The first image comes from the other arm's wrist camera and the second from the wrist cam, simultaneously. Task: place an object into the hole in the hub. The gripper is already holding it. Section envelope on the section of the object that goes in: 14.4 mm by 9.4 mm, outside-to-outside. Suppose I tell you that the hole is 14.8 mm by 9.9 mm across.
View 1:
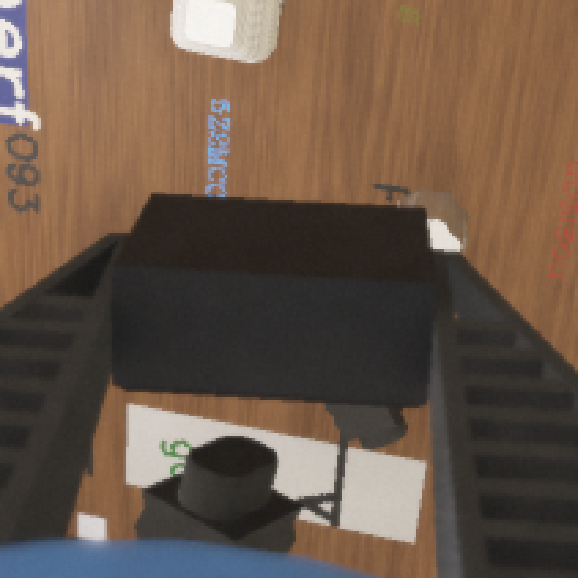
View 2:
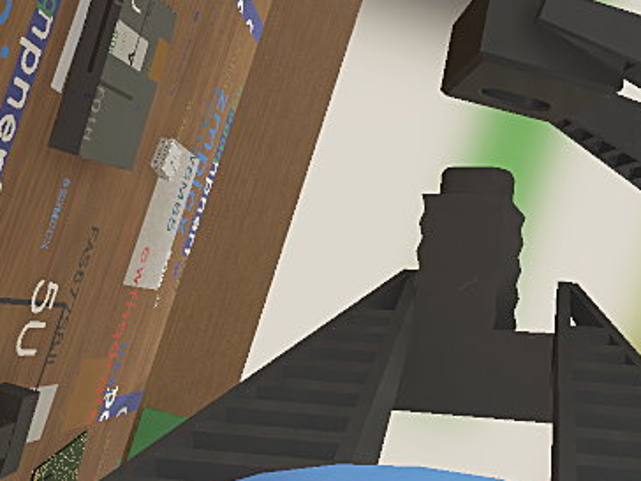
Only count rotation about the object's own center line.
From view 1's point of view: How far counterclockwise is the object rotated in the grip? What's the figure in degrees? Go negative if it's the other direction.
-14

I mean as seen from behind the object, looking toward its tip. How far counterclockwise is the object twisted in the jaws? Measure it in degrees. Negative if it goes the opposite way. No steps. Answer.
14

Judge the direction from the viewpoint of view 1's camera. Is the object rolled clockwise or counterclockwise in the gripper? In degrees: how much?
14 deg clockwise
